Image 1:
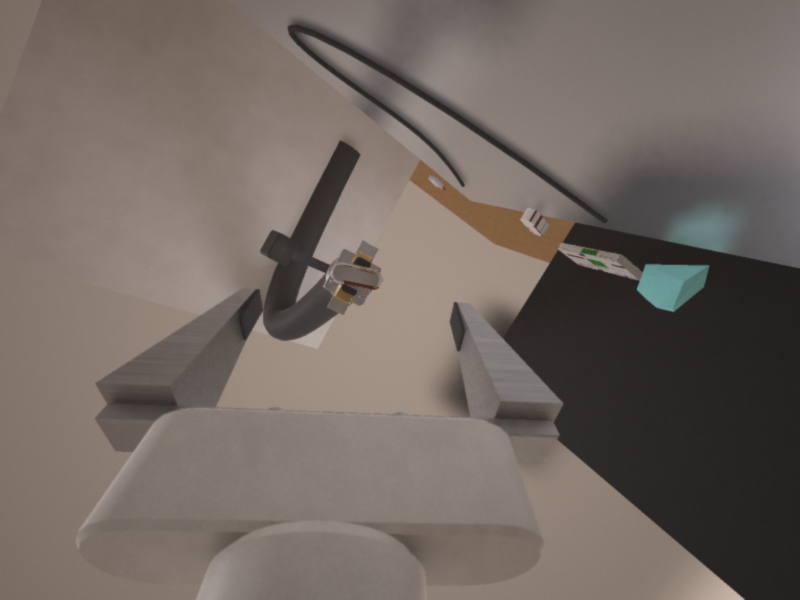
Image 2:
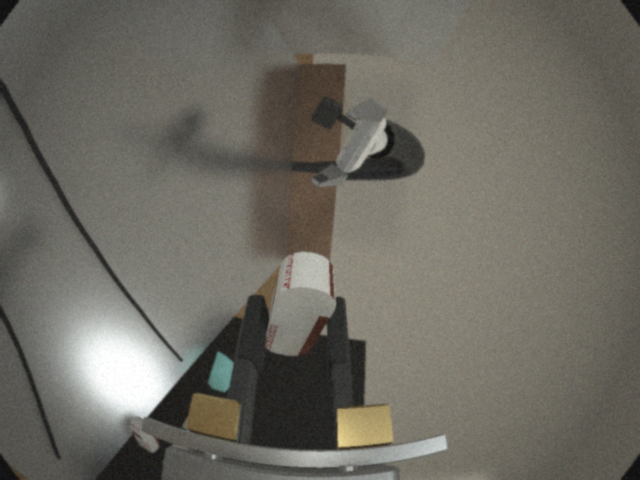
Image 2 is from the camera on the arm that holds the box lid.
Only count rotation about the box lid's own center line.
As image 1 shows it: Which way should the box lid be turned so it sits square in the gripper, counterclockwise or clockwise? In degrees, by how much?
clockwise, 16 degrees
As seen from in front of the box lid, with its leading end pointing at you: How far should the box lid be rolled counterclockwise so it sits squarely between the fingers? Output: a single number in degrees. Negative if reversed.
-16
